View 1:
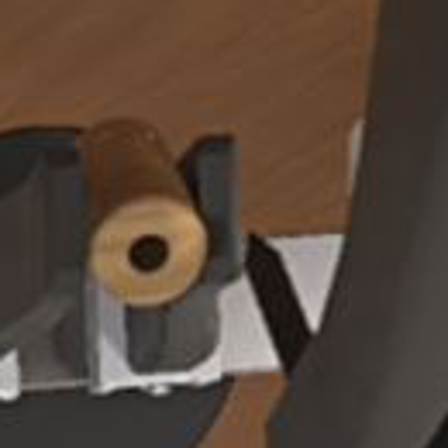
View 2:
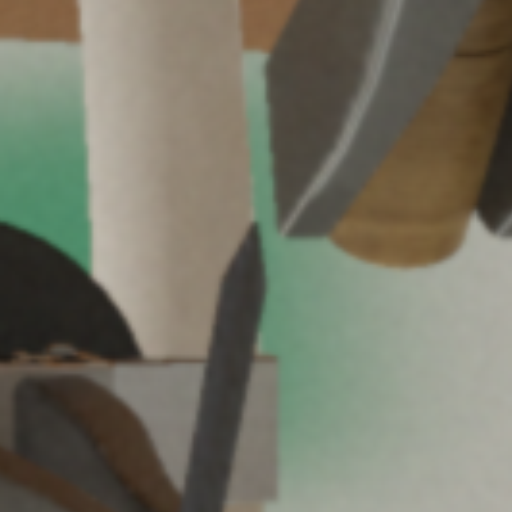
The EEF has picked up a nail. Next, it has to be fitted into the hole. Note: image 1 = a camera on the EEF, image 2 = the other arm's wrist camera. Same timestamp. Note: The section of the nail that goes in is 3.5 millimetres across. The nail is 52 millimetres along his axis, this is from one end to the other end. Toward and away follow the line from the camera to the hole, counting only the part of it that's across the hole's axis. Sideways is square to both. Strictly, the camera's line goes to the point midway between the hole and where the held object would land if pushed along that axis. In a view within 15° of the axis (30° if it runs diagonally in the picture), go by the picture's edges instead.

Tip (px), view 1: [251, 233]
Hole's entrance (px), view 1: [148, 253]
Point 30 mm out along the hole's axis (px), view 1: [199, 393]
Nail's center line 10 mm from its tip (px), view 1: [273, 290]
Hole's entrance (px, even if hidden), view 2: [389, 223]
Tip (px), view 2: [255, 223]
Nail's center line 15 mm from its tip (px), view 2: [224, 387]
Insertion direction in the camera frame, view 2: [-0.01, -0.73, -0.69]
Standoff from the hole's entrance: 1.5 mm
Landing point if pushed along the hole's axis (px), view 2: [258, 208]
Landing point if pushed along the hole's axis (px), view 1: [248, 227]
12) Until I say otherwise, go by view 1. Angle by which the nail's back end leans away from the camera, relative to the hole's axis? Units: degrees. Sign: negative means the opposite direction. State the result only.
9
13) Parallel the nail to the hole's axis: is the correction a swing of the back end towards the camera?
Yes
